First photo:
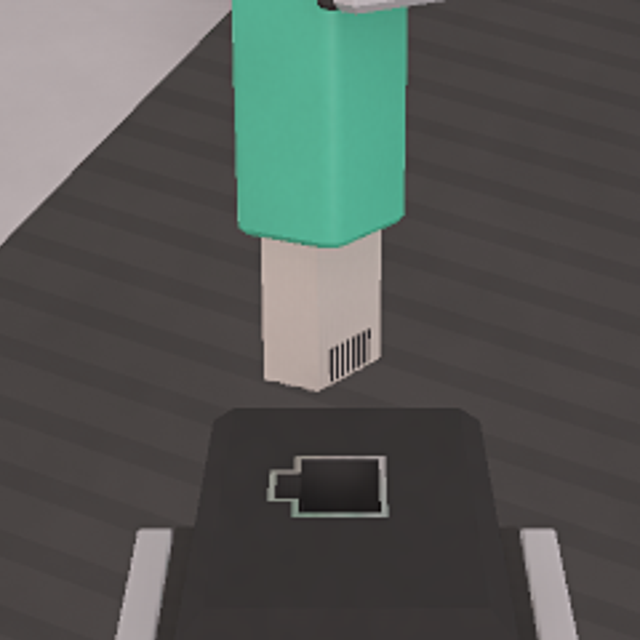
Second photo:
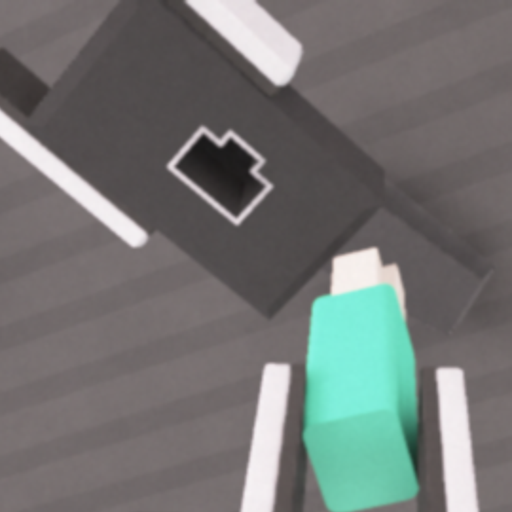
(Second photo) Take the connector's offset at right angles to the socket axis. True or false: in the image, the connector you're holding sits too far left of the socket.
False

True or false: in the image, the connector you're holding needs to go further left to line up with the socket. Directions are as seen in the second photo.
True

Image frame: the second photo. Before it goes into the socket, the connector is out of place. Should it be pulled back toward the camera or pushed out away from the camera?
Pulled back

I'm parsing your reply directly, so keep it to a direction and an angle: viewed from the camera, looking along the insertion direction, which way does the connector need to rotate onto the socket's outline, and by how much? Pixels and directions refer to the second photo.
counterclockwise 33°
